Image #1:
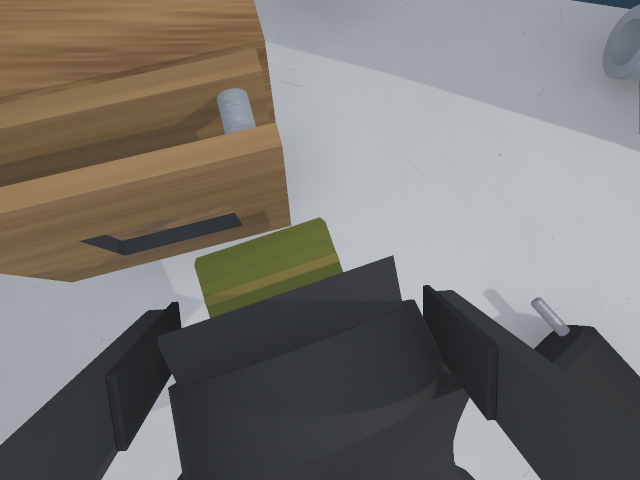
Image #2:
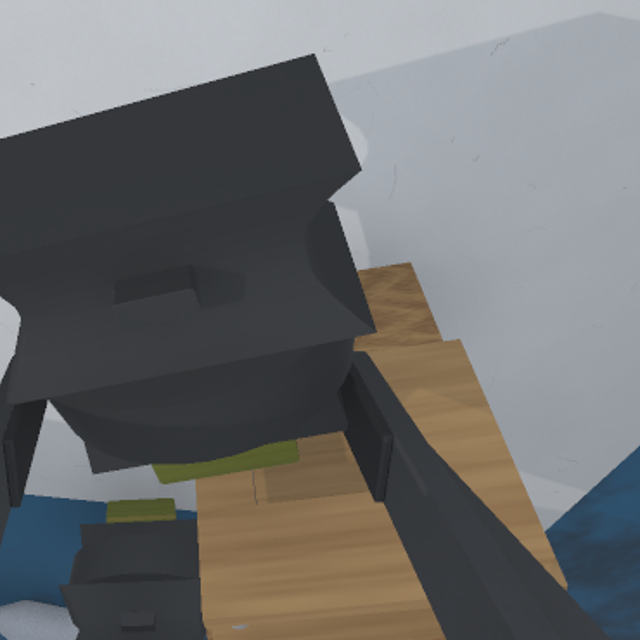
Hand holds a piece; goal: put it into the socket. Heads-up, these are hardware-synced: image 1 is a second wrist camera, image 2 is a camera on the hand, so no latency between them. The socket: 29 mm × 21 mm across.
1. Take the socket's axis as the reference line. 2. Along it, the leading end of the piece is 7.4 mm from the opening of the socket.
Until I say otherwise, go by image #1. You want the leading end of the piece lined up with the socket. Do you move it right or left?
Left
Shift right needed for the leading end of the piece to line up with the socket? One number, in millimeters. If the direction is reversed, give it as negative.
-18.6
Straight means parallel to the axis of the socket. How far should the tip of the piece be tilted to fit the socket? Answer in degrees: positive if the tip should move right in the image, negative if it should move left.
+4°
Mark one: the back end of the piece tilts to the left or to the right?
right
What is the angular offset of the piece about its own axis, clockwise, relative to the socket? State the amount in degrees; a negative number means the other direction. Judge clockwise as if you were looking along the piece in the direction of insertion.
0
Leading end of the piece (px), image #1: (263, 244)
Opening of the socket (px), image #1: (171, 232)
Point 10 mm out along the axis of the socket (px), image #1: (181, 276)
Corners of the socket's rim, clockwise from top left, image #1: (79, 241), (228, 203), (243, 225), (125, 255)
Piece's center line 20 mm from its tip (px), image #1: (291, 330)
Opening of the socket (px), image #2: (321, 452)
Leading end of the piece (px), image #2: (226, 435)
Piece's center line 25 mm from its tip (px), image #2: (197, 353)
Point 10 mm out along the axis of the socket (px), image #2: (318, 422)
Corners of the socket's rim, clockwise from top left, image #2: (246, 421), (381, 403), (406, 487), (256, 505)
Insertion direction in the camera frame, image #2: [0.21, 0.70, 0.68]
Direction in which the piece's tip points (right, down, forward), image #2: [0.27, 0.69, 0.67]
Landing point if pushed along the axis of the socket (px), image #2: (231, 456)
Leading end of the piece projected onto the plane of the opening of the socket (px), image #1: (255, 213)
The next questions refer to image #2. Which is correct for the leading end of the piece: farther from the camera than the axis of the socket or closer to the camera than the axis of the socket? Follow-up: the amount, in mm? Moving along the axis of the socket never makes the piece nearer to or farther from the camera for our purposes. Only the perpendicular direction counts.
2.0 mm farther
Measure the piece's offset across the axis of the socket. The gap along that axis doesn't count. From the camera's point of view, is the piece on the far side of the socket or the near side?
The far side
